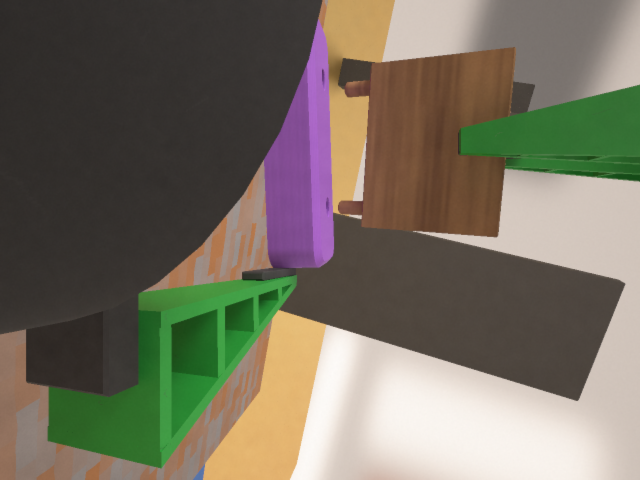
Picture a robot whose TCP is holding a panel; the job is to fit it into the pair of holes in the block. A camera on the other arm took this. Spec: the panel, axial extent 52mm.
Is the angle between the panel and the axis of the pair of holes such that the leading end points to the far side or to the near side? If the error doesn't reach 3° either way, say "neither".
far side

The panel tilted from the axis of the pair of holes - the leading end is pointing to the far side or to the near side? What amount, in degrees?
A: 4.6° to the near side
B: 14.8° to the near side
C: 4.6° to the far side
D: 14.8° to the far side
D

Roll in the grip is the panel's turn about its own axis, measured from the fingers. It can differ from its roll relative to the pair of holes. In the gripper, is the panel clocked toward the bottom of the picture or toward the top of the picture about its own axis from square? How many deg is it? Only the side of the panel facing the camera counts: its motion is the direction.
down, 0.7°
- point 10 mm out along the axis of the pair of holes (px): (356, 141)

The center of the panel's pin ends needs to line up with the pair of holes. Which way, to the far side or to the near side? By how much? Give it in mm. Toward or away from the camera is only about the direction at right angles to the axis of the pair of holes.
near side, 12.7 mm

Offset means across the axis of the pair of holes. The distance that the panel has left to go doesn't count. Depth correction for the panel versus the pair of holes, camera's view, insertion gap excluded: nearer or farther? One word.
nearer
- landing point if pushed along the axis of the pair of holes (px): (332, 150)
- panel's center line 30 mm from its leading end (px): (429, 148)
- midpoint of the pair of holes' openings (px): (325, 144)
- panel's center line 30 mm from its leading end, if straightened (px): (431, 143)
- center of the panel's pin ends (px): (343, 149)
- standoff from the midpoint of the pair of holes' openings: 3.8 mm

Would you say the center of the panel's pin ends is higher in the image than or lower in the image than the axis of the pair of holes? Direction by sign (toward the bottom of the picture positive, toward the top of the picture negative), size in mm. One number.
2.2
